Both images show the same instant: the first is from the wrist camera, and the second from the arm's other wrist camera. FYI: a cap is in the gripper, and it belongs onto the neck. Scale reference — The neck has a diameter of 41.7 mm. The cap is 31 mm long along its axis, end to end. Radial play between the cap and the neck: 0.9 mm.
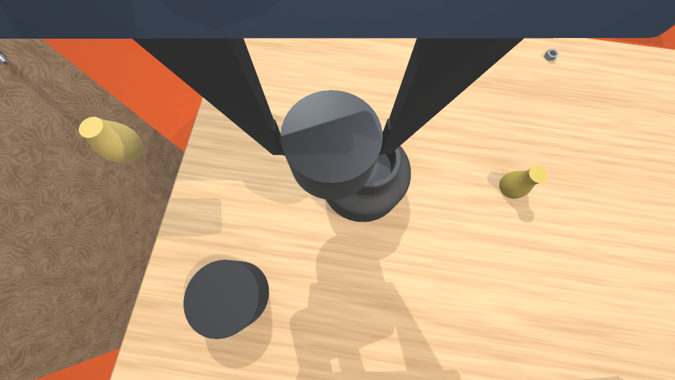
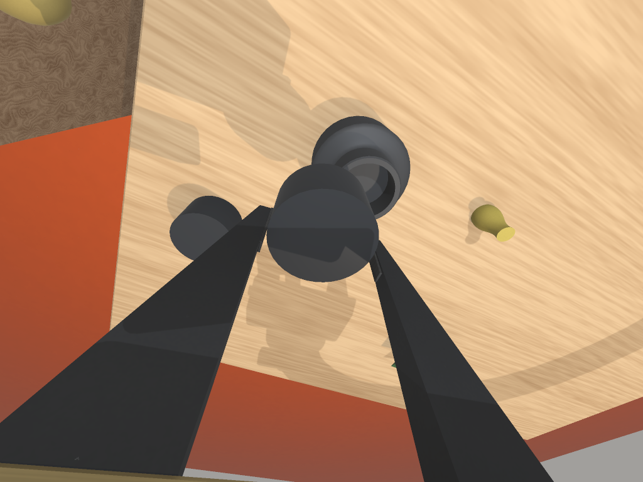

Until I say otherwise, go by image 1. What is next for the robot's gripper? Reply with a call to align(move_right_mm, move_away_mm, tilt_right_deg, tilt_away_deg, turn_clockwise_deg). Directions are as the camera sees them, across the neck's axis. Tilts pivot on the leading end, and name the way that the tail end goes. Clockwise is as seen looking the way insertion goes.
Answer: align(22.7, 13.8, 0, 0, 0)
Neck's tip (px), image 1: [370, 156]
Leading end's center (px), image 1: [332, 159]
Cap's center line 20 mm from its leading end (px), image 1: [331, 144]
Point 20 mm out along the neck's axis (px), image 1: [374, 143]
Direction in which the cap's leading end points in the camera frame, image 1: [-0.01, 0.28, 0.96]
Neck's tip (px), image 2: [366, 192]
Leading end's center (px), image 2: [321, 208]
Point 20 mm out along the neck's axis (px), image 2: [372, 207]
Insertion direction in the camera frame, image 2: [-0.01, -0.57, 0.82]
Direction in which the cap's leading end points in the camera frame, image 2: [-0.01, -0.57, 0.82]
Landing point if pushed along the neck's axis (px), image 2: [321, 193]
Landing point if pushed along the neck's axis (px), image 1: [332, 170]
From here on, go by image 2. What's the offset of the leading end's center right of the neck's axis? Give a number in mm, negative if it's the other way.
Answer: -25.9
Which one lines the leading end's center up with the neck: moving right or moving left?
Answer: Right
